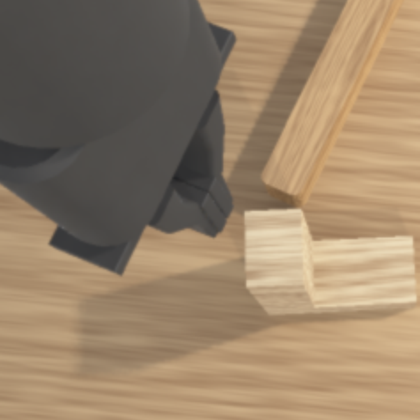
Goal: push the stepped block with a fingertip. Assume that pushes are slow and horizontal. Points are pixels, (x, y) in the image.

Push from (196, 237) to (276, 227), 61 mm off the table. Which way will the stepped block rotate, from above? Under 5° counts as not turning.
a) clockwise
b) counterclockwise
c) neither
a
